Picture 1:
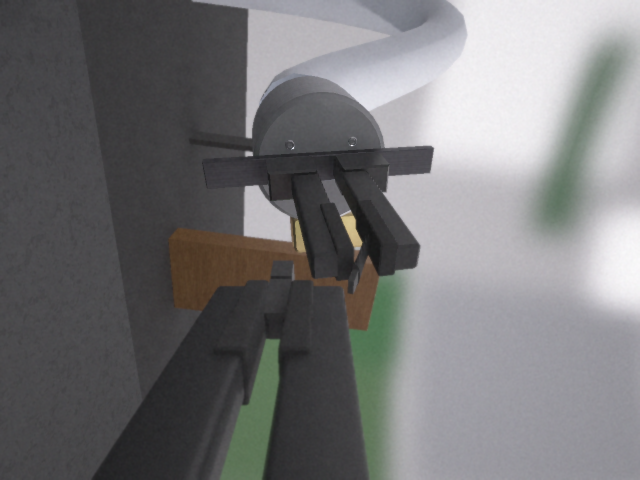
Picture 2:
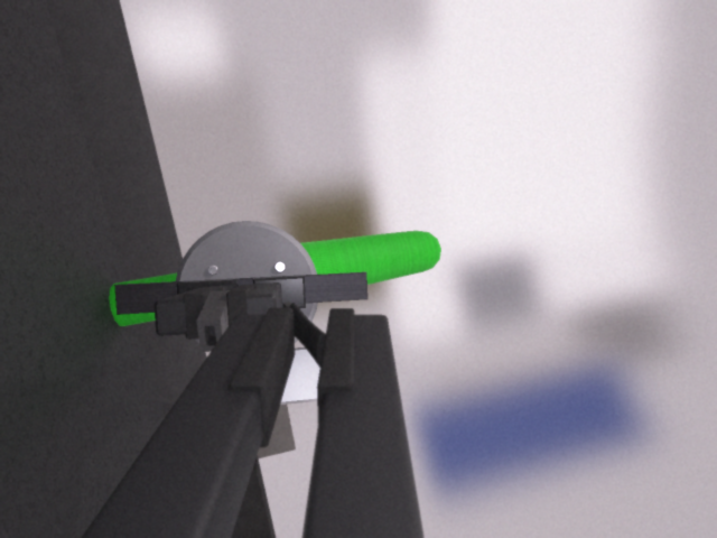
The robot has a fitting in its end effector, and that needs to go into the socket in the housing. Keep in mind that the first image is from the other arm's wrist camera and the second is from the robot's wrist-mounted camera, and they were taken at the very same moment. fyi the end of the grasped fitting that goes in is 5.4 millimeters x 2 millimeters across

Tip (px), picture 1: (350, 287)
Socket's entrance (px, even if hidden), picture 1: (284, 273)
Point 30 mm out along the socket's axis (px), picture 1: (290, 224)
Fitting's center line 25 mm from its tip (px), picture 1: (365, 248)
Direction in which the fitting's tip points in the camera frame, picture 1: [-0.29, 0.51, -0.81]
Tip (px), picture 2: (286, 310)
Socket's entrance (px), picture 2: (210, 336)
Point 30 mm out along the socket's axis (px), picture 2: (187, 400)
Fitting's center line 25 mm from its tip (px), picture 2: (319, 347)
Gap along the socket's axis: 0.5 mm
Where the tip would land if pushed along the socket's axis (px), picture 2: (286, 310)
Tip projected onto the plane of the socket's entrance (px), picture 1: (350, 288)
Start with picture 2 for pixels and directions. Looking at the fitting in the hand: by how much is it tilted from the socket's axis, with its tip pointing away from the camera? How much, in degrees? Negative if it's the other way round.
6
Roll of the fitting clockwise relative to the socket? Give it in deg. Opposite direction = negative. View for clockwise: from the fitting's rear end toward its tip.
1
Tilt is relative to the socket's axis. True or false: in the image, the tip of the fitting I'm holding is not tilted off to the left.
False
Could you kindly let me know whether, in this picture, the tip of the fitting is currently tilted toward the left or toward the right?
The tip is tilted toward the left.
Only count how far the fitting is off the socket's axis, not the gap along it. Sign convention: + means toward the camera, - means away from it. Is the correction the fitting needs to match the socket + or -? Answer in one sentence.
The correction is -.
